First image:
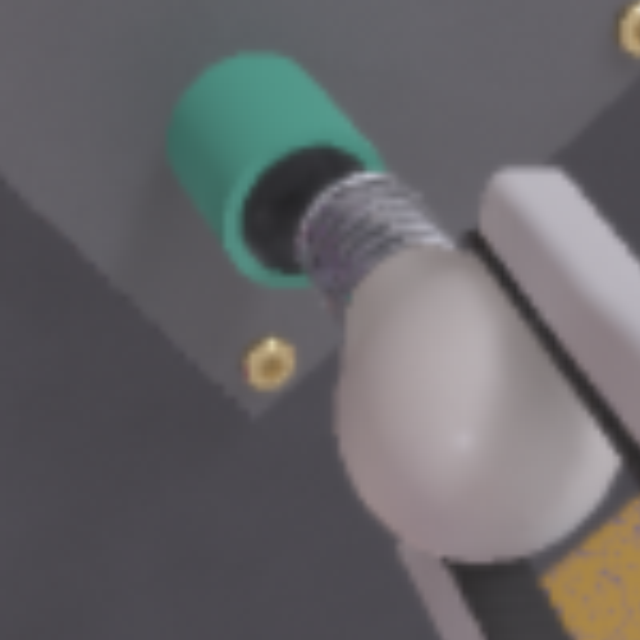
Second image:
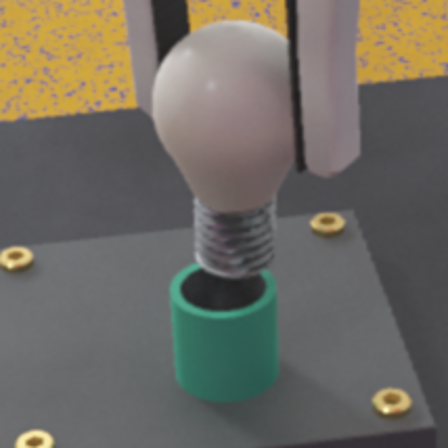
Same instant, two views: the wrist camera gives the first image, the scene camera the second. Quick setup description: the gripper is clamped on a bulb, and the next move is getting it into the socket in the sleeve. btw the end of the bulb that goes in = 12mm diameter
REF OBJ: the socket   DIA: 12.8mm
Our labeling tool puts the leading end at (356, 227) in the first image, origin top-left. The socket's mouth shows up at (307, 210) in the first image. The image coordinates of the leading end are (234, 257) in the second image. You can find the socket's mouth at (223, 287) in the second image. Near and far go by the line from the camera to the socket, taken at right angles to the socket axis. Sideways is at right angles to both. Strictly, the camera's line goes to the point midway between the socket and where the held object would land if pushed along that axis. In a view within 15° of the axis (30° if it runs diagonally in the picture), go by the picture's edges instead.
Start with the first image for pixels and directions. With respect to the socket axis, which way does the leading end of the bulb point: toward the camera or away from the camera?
Toward
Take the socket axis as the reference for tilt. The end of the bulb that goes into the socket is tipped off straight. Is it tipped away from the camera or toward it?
toward
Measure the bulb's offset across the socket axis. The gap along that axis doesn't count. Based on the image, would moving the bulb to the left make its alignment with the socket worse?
No
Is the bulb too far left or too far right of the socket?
right
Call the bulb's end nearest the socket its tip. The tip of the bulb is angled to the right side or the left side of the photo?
It is angled to the right side.
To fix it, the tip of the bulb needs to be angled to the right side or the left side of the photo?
It needs to be angled to the left side.
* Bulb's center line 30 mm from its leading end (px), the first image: (504, 443)
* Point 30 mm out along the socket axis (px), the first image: (452, 405)
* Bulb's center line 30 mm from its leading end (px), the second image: (234, 78)
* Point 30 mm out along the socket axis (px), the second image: (214, 107)
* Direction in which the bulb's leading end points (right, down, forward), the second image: [0.00, 0.79, 0.61]
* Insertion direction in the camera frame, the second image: [0.04, 0.81, 0.58]
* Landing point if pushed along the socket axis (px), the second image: (235, 277)
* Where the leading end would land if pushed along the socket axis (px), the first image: (340, 207)
